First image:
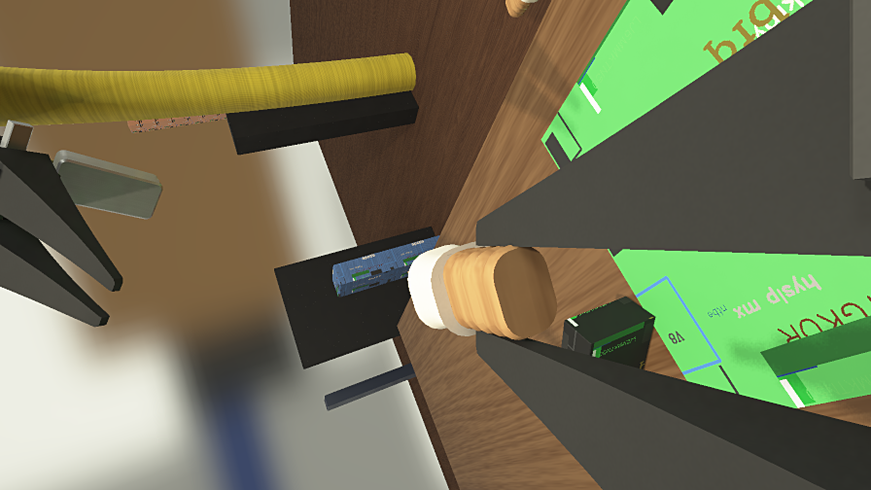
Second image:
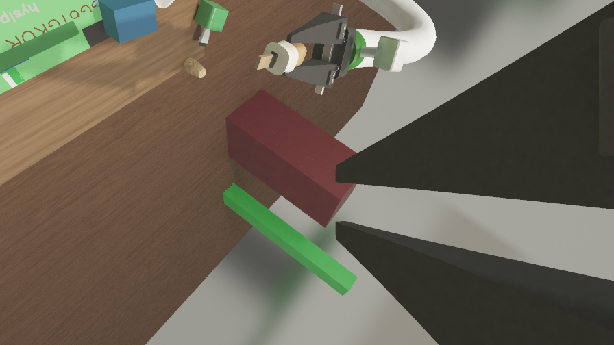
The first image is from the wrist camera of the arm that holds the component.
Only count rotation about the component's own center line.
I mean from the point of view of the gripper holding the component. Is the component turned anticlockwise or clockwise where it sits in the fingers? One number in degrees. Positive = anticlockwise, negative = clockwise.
16
